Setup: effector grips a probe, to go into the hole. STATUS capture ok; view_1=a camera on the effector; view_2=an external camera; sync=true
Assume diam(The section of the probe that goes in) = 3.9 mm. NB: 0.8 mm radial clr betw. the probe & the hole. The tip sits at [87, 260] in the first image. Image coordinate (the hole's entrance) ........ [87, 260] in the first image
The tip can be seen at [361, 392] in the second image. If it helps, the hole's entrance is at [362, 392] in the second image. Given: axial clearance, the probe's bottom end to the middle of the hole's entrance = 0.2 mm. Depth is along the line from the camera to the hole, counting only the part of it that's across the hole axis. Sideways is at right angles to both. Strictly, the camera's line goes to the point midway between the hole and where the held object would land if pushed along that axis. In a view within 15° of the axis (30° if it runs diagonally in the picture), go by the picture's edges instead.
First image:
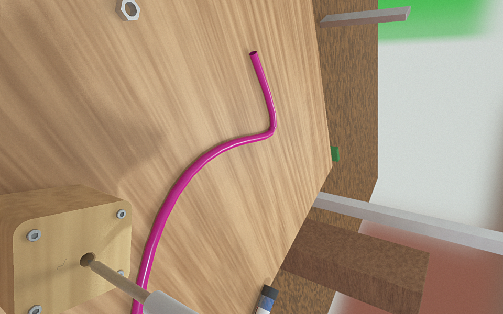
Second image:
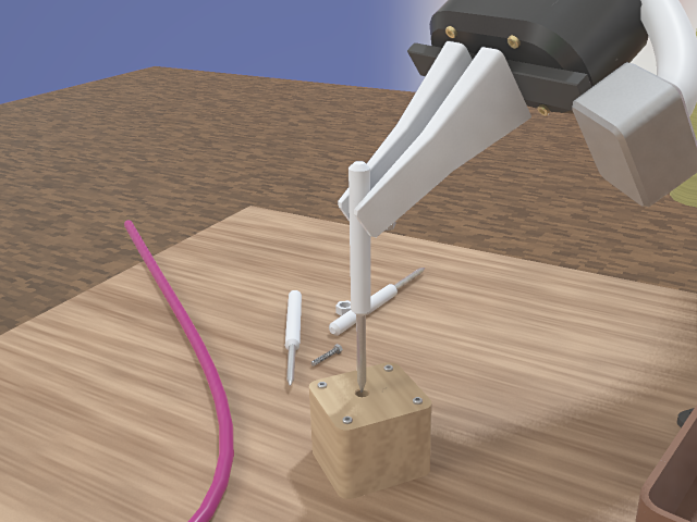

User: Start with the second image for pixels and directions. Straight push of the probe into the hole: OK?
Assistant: Yes. It's lined up and straight, so guide it straight in.

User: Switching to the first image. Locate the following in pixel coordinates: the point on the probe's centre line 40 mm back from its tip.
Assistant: [155, 304]

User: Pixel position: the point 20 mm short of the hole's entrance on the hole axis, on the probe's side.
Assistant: [118, 279]

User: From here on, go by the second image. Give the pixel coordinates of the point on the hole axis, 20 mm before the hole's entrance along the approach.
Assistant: [361, 351]

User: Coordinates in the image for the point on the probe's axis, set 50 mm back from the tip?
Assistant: [360, 284]

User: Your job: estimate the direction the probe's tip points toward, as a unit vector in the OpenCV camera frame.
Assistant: [0.02, 0.91, 0.41]

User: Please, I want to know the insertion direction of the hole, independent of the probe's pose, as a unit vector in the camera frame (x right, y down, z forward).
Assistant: [0.02, 0.91, 0.41]

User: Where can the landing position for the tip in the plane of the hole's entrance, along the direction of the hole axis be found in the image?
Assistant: [361, 392]

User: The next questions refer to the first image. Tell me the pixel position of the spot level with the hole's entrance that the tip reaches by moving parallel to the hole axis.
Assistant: [87, 260]
